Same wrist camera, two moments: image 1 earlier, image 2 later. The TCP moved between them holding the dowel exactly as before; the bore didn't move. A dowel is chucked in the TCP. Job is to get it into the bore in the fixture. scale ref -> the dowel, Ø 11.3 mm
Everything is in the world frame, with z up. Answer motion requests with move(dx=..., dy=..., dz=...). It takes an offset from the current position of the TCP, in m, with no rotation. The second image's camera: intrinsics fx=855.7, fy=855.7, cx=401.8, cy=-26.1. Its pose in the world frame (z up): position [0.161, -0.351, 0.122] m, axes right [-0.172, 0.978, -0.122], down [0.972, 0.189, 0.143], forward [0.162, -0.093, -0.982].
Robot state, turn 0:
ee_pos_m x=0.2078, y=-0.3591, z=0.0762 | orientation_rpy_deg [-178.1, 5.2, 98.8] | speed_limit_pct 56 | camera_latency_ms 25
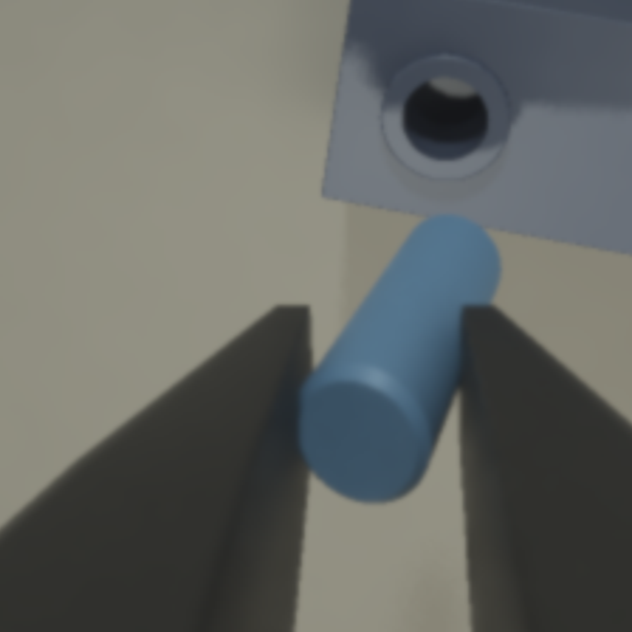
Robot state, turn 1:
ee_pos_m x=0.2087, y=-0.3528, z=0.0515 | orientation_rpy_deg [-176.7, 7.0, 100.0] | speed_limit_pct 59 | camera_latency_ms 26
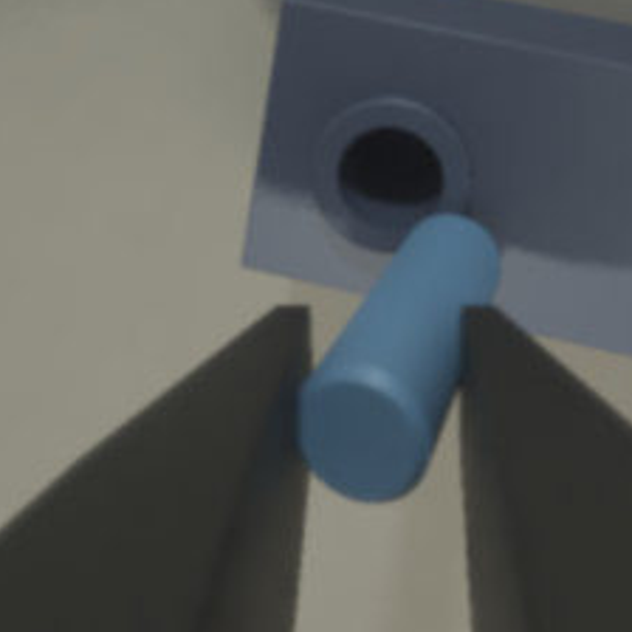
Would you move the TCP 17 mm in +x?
move(dx=0.0170, dy=0.0000, dz=0.0000)
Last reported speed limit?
59%
